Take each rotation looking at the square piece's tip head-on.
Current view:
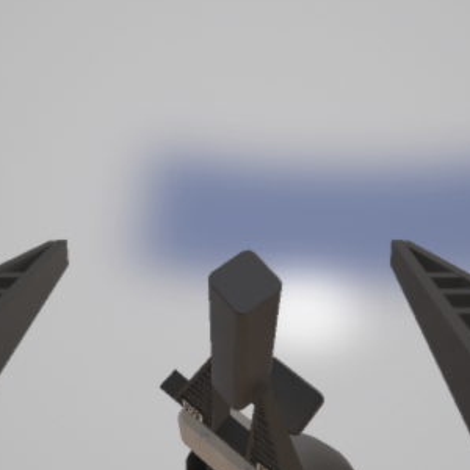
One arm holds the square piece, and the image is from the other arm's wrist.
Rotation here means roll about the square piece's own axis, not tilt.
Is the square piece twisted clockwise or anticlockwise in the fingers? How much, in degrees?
11 degrees clockwise
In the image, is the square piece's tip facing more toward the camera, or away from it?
toward
